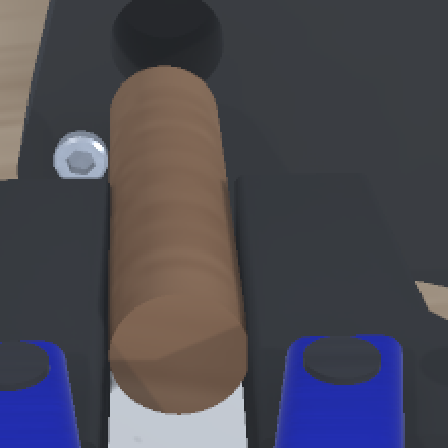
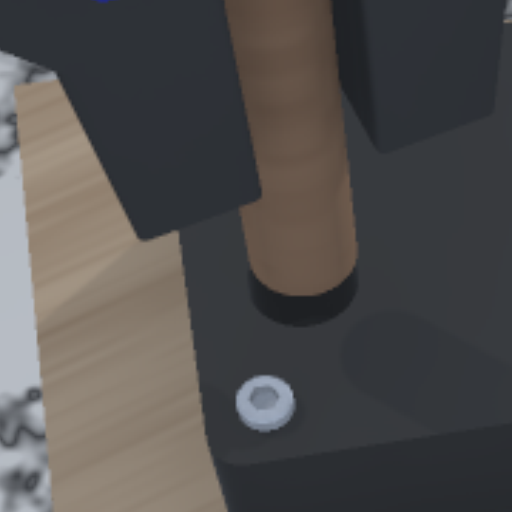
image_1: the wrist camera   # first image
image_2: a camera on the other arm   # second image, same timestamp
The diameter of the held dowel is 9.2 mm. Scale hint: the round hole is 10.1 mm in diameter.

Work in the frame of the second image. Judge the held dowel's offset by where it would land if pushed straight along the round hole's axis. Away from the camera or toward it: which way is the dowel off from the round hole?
toward
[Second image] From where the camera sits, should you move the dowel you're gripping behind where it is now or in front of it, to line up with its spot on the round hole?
Behind
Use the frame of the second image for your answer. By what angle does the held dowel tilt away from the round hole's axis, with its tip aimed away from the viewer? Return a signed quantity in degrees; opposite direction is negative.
-2
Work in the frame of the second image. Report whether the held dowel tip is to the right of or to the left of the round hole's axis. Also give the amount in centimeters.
0.04 cm right
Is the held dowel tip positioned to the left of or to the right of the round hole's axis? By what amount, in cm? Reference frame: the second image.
0.04 cm right
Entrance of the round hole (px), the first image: (166, 43)
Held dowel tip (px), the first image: (163, 116)
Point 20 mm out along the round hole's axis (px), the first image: (168, 141)
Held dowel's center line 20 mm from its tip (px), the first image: (170, 224)
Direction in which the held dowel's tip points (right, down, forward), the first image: [-0.02, -0.44, 0.90]
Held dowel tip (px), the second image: (303, 252)
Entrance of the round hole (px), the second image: (303, 280)
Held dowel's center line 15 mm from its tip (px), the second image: (285, 134)
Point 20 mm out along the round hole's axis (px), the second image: (277, 136)
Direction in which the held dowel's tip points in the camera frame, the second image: [-0.05, 0.47, 0.88]
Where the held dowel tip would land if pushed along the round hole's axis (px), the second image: (312, 308)
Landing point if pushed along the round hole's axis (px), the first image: (163, 76)
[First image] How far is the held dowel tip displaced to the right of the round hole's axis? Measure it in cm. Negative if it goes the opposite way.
-0.04
